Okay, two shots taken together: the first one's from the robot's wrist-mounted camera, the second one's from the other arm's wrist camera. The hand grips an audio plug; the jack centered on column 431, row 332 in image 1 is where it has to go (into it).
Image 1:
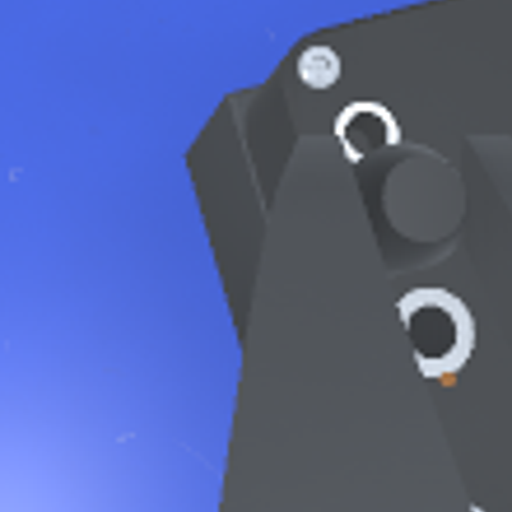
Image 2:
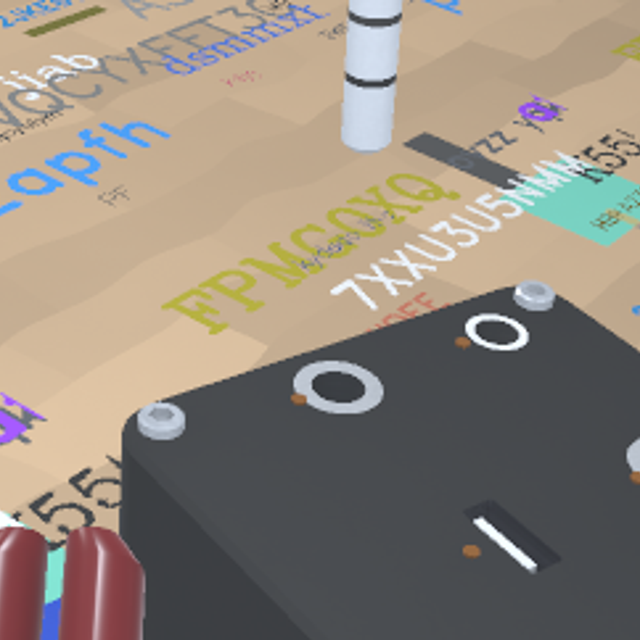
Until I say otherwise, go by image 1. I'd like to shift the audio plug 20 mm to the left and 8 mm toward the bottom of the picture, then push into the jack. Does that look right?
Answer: Not yet. That move goes the wrong way. Swing the audio plug's back end 4.2° toward the top of the picture, pivoting on its tip. Move the audio plug 20 mm to the right and 8 mm toward the bottom of the picture. Then slide it straight in.
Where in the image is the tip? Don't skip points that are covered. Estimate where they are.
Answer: (316, 240)
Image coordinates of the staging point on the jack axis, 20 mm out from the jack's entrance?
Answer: (475, 315)
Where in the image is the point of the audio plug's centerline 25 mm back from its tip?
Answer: (361, 223)
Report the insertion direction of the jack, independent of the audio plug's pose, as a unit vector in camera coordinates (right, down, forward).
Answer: [-0.16, 0.35, 0.92]
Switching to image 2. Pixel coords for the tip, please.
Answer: (365, 145)
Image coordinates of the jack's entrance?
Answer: (338, 387)
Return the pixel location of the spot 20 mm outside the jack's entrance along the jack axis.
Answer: (359, 247)
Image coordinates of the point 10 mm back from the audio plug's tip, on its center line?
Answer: (370, 69)
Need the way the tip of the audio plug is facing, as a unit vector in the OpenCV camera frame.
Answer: [-0.03, 0.71, 0.70]
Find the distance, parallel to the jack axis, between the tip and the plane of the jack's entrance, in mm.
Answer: 22 mm
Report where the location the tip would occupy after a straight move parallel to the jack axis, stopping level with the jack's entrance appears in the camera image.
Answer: (343, 297)
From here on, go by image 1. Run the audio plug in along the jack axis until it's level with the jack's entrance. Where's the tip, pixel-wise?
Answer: (282, 265)
